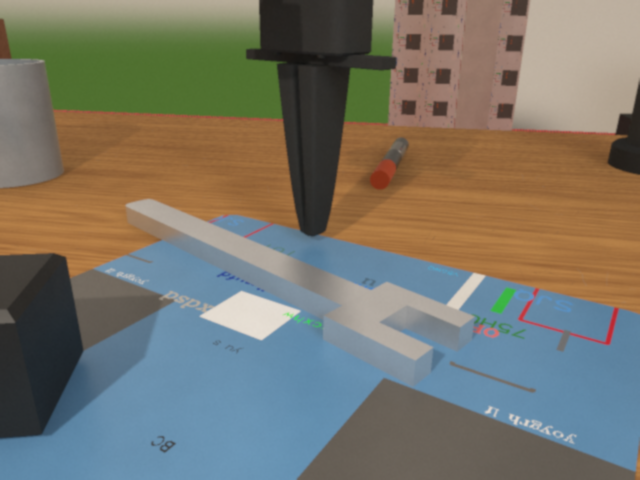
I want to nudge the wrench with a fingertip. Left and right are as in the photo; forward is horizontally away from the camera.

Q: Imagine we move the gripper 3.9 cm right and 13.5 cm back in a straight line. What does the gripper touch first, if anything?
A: The wrench
